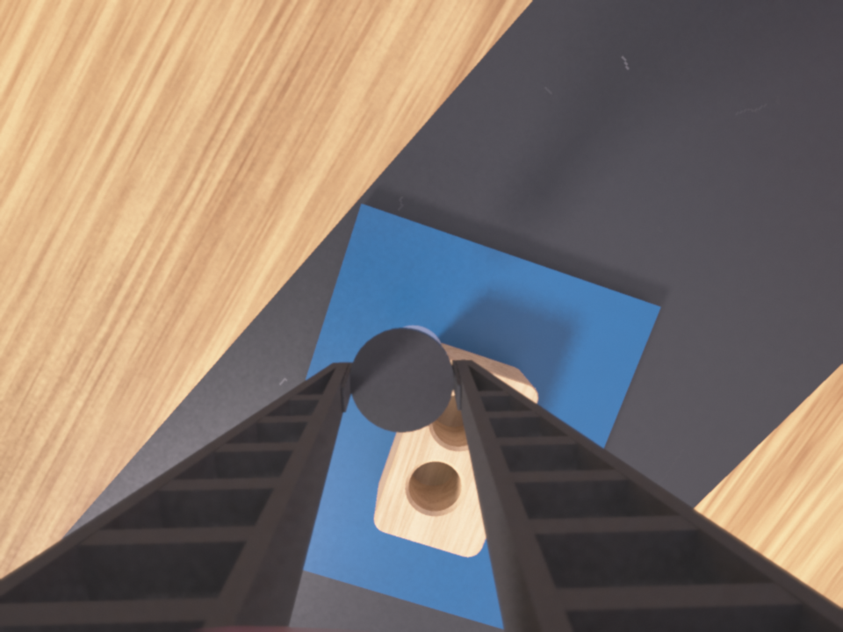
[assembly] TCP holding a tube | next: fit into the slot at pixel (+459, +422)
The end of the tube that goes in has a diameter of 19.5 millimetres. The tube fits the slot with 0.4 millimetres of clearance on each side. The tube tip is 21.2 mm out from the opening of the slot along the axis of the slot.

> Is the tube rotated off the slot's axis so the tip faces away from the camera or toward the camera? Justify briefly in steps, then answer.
Tip at [413, 355]
50 mm back along its center line: [401, 380]
If it were straight, that would be at [414, 403]
The difference has a component of 24.5 px toward the camera
At about 4.29 px/mm, that's 24.5 / 4.29 = 5.7 mm
Its tail end leans asin(5.7 / 50) = 7° that way, so its tip points away from the camera
Answer: Away
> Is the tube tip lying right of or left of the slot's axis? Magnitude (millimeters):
Left, 11.5 mm
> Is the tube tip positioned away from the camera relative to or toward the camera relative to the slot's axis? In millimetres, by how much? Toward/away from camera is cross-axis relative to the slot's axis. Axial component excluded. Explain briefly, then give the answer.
Tip at [413, 355], slot at [459, 422]
Gap along the axis ≈ 21.2 mm
Pushed straight in, it lands at [413, 342]
Its miss has a component of 86.1 px toward the camera
Scale that way ≈ 2.65 px/mm
Offset = 86.1 / 2.65 = 32.5 mm
Answer: Toward, 32.5 mm
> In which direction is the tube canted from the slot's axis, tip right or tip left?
Right
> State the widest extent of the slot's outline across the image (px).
54 px
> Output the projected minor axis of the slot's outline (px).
52 px
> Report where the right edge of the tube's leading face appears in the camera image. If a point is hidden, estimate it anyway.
[440, 350]
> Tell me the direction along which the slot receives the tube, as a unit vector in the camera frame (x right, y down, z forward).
[-0.02, -0.14, 0.99]
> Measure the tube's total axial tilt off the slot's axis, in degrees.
7 degrees
